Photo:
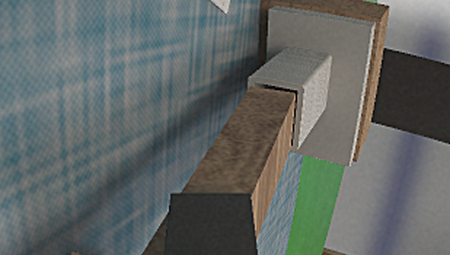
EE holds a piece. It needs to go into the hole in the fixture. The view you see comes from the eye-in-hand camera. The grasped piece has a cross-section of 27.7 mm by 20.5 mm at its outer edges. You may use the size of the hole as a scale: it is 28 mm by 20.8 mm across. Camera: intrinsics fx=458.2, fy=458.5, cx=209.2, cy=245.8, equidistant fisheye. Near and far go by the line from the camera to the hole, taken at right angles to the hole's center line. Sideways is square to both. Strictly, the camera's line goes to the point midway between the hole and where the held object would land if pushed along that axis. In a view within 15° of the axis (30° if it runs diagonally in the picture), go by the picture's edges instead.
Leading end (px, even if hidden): [271, 116]
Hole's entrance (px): [273, 114]
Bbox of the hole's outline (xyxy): [251, 82, 297, 145]
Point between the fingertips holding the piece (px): [210, 238]
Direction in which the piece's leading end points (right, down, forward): [0.31, -0.65, 0.70]
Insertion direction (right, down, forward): [0.44, -0.60, 0.67]
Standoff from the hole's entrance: 3 mm
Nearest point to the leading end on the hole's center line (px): [271, 116]
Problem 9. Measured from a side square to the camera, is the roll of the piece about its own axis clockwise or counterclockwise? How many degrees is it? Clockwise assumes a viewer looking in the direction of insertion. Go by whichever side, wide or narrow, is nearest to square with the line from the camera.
Counterclockwise, 20 degrees
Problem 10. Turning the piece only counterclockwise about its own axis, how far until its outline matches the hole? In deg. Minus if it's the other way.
0
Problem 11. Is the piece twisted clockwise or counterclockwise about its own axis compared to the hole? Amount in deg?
0 degrees
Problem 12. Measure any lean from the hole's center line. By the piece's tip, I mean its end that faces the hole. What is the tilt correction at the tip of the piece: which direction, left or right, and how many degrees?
Right, 7°
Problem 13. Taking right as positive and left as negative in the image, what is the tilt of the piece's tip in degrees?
-7°
